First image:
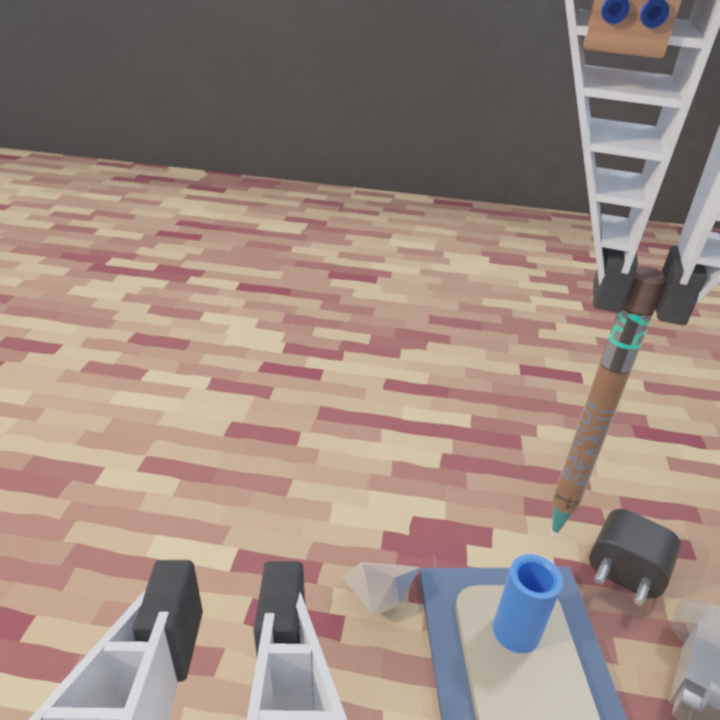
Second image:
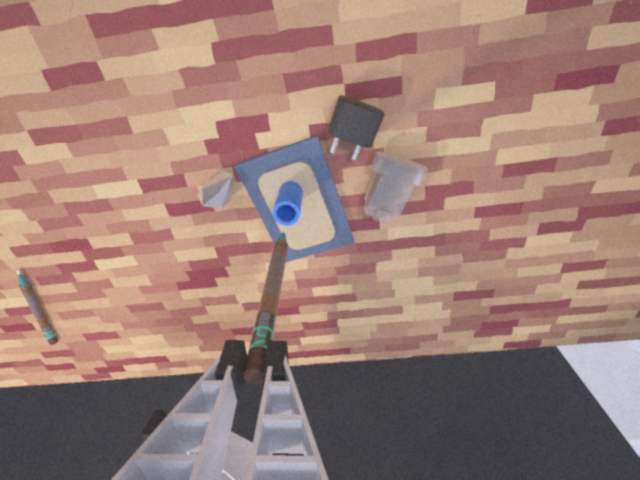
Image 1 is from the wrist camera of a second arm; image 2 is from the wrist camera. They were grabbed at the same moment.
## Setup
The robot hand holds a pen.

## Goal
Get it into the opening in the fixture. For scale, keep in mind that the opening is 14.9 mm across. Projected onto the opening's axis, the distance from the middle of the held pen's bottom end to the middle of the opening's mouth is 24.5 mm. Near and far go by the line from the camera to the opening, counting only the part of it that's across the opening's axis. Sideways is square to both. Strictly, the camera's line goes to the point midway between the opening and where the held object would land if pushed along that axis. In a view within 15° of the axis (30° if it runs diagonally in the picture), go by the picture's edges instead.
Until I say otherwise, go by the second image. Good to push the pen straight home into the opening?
Yes. It's lined up and straight, so slide it straight in.
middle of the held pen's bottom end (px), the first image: [552, 538]
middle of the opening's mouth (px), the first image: [536, 575]
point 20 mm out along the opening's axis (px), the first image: [547, 544]
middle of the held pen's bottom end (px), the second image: [284, 230]
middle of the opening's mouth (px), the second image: [286, 213]
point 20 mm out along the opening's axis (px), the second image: [283, 226]
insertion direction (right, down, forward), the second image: [0.01, -0.54, 0.84]
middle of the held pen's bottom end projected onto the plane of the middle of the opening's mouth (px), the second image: [287, 214]
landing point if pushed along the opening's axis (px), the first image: [538, 576]
